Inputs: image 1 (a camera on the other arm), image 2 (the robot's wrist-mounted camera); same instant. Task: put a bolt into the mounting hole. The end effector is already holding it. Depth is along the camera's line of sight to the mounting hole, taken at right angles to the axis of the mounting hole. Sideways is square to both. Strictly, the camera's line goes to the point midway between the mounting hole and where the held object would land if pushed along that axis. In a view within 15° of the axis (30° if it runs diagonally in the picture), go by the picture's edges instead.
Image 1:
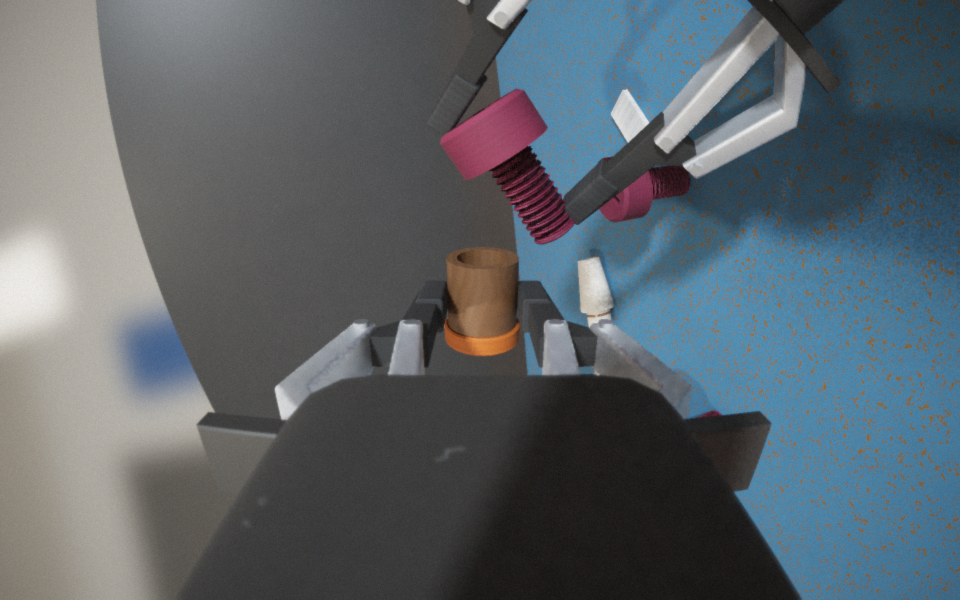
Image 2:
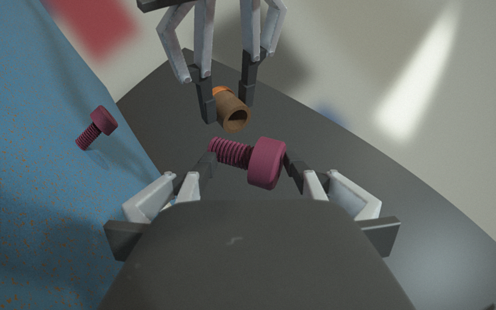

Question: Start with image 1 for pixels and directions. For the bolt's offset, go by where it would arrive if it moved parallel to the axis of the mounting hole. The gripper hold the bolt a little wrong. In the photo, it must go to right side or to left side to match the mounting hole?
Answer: Left side
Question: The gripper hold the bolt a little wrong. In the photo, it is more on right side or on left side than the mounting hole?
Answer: Right side
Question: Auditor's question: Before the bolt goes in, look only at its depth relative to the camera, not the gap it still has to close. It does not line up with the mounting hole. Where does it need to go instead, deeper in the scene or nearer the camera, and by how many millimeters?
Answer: Nearer the camera, 12.2 mm
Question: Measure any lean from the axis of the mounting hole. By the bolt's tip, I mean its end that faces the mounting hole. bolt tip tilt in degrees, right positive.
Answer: 33.4
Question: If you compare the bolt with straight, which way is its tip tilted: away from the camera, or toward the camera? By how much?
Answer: Away from the camera, 6.3 degrees
